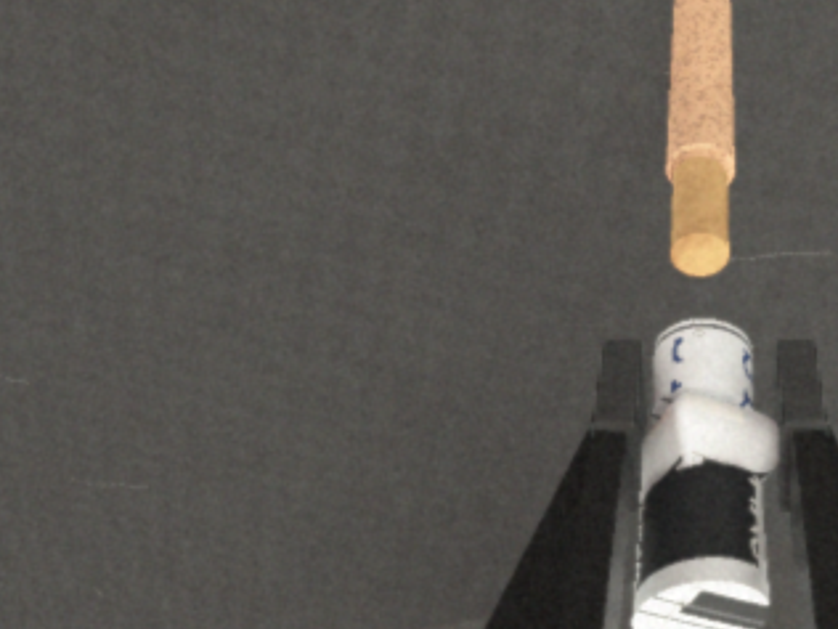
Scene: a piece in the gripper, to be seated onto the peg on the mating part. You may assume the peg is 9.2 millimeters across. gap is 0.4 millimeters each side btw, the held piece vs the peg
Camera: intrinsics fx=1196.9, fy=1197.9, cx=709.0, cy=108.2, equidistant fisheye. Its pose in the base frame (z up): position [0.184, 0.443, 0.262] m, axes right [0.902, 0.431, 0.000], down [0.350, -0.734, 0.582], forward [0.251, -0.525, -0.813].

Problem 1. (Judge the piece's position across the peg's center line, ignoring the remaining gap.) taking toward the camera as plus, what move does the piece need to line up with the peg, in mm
-7.2 mm

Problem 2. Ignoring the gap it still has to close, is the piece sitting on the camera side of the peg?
Yes

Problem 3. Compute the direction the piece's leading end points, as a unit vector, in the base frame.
[-0.01, 0.04, -1.00]

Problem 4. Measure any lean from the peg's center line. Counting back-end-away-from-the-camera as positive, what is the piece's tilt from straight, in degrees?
2.1 degrees

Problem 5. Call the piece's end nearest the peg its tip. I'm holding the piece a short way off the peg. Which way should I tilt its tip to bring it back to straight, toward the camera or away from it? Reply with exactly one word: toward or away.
away

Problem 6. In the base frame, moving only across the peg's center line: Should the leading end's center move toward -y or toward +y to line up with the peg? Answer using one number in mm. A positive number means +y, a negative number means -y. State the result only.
-6.8

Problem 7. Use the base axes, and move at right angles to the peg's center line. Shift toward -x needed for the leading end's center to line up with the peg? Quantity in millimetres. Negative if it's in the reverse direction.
-2.5

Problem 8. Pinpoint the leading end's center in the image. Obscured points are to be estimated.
[703, 350]

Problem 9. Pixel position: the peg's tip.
[699, 261]

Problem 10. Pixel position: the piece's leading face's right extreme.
[751, 350]

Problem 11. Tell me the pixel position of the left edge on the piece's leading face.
[654, 349]

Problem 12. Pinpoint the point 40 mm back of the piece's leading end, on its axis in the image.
[700, 605]

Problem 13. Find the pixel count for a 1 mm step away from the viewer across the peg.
4.6

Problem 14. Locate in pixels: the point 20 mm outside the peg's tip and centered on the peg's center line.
[698, 354]

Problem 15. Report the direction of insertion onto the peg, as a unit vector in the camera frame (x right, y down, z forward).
[0.00, -0.58, 0.81]

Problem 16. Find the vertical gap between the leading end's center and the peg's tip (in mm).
25.7 mm

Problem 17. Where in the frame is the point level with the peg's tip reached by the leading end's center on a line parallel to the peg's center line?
[703, 227]

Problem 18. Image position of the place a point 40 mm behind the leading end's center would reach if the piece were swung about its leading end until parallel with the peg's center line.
[702, 599]
